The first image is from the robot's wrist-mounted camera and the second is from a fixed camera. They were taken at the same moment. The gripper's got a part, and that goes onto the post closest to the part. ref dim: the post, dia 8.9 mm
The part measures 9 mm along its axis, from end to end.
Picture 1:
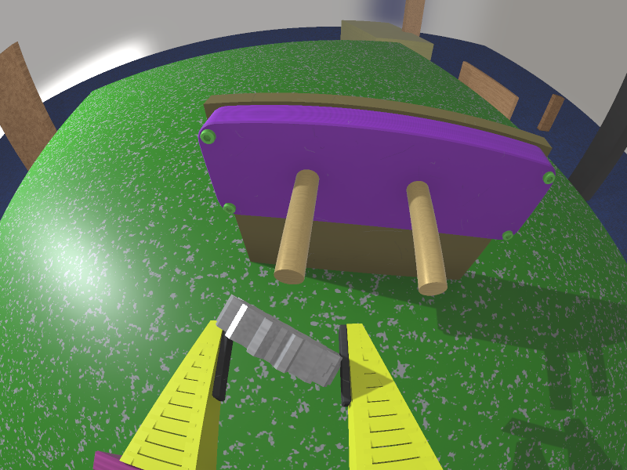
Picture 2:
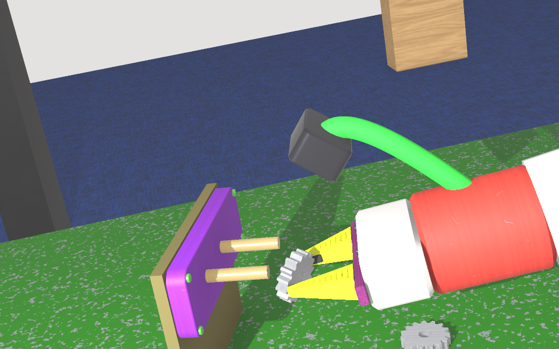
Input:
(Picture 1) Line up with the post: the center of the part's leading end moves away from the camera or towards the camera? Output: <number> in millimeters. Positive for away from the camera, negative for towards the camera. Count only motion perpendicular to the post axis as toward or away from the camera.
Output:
-3
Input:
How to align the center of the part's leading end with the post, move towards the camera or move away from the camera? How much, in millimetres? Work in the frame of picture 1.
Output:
3 mm towards
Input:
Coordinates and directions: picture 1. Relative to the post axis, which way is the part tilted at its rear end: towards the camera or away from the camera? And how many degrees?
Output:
20° away
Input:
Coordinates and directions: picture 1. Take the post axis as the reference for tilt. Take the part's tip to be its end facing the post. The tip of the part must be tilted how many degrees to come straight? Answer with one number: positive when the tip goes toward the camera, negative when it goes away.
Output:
-20°
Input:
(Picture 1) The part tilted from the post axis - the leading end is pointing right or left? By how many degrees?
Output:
20° right
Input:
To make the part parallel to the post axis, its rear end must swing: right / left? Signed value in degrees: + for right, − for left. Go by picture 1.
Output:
20
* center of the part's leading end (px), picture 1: (287, 327)
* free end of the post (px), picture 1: (288, 277)
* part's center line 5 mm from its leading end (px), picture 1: (278, 342)
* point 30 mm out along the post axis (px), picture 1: (271, 382)
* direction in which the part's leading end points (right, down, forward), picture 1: [0.48, -0.83, 0.27]
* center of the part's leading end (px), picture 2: (289, 273)
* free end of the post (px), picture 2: (268, 272)
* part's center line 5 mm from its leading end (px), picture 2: (296, 276)
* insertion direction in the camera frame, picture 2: [-0.97, 0.09, 0.21]
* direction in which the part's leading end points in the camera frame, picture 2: [-0.84, -0.32, 0.44]
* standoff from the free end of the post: 14 mm
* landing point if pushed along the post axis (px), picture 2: (269, 274)
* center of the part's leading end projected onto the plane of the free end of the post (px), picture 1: (294, 282)
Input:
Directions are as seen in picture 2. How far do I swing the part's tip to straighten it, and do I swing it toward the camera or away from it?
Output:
13°, toward the camera
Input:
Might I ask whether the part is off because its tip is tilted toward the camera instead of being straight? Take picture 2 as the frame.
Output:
No
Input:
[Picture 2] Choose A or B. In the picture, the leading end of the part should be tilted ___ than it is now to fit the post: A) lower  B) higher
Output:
A
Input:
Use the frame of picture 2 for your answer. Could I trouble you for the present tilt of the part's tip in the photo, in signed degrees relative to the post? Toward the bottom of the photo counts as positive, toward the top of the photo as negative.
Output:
-25°
